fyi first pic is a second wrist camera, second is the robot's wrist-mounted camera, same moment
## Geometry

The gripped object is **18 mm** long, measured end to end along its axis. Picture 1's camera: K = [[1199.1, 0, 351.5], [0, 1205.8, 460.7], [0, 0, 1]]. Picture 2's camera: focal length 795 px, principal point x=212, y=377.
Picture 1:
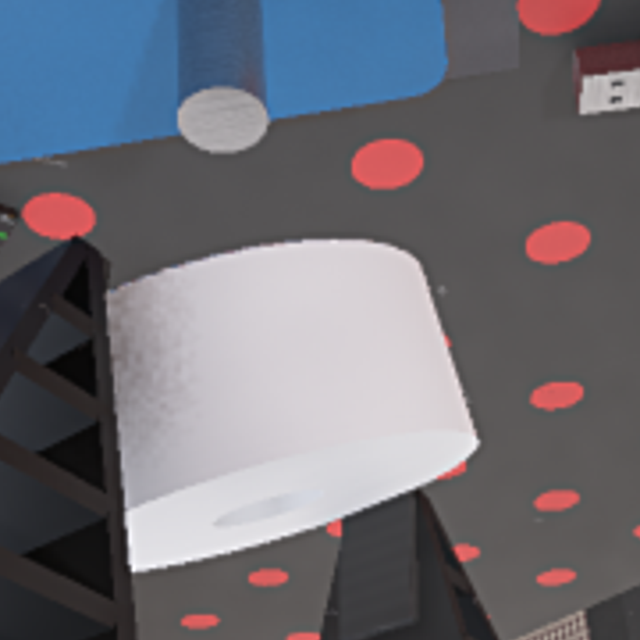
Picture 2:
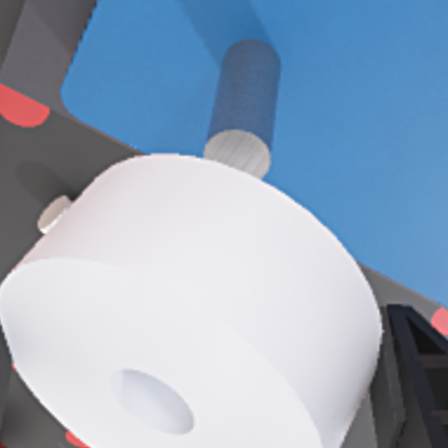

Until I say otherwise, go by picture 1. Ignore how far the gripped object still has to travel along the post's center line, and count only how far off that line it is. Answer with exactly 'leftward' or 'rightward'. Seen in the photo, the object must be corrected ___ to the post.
rightward
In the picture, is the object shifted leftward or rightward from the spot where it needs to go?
It's shifted leftward.
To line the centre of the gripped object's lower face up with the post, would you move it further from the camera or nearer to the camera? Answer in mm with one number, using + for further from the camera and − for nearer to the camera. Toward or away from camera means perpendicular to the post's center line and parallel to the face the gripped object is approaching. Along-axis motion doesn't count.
0.5
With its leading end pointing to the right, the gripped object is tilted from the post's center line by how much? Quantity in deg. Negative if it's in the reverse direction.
-14
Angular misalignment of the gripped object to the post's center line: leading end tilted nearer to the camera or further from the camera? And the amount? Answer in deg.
nearer, 15 deg
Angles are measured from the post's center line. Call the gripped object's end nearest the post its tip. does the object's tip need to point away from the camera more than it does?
yes
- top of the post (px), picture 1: x=222, y=121
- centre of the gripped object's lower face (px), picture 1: x=218, y=336
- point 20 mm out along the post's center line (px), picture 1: x=227, y=264
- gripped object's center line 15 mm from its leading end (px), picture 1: x=258, y=475
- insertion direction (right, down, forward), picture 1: [-0.07, -0.89, 0.46]
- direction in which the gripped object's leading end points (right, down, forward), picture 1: [-0.29, -0.94, 0.18]
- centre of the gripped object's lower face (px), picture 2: x=222, y=298
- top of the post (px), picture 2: x=236, y=158
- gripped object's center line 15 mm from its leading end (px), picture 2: x=166, y=381
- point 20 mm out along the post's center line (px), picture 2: x=222, y=249
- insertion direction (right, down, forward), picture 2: [0.12, -0.79, 0.60]
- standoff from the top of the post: 29.4 mm
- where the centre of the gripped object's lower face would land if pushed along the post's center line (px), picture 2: x=244, y=156
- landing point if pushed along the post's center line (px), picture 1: x=213, y=118
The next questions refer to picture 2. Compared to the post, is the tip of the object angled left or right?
Right.
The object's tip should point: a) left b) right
a
